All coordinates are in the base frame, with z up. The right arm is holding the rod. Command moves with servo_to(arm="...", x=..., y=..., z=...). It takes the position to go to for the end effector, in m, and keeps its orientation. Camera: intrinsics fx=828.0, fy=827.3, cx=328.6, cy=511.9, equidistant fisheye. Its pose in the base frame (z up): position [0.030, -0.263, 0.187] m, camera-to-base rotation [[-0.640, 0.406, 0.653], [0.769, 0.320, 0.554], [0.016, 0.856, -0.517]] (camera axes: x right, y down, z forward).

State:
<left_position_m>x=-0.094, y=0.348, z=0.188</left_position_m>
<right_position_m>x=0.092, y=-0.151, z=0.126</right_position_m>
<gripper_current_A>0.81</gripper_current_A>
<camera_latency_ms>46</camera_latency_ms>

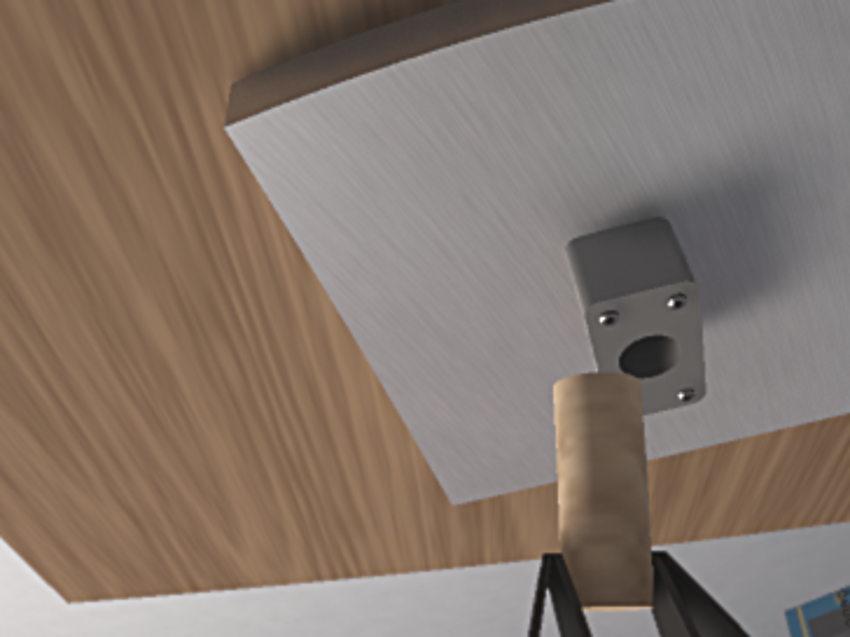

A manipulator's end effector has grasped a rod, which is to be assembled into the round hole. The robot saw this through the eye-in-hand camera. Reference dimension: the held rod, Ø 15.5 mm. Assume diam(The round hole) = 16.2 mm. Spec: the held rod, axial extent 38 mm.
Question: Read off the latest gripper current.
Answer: 0.81 A

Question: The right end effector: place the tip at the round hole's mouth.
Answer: servo_to(arm="right", x=0.099, y=-0.103, z=0.087)
